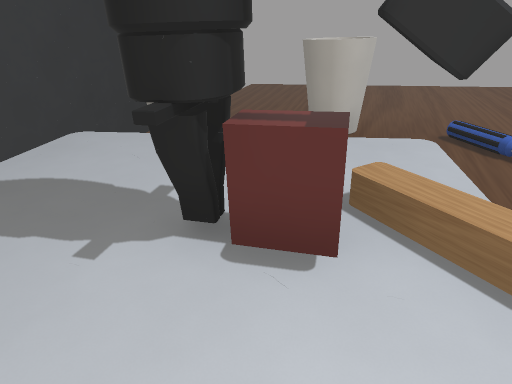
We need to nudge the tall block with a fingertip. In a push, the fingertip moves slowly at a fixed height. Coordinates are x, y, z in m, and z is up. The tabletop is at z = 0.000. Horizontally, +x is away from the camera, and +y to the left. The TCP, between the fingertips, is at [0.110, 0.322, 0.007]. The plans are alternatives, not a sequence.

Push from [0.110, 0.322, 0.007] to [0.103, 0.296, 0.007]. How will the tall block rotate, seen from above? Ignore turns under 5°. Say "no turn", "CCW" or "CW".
no turn

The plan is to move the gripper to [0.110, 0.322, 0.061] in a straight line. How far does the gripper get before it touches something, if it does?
All the way
